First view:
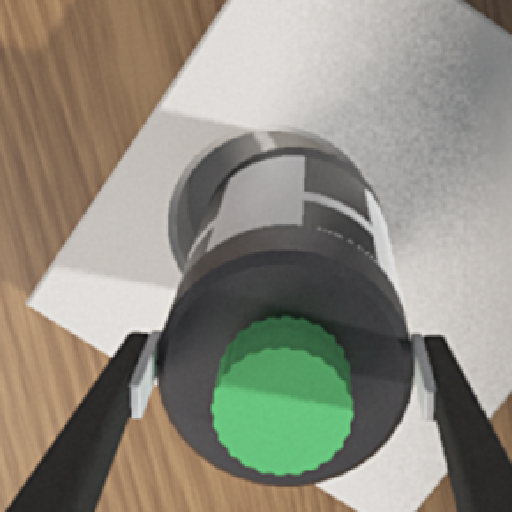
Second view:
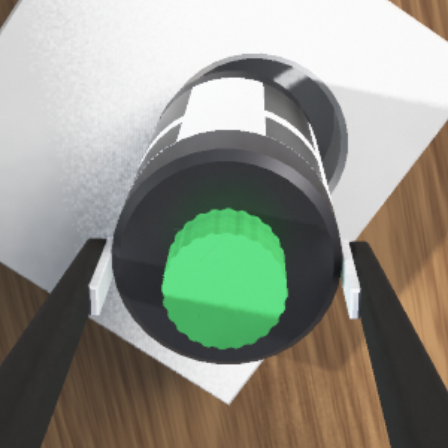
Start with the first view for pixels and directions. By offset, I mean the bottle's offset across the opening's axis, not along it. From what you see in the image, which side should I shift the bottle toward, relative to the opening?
The left
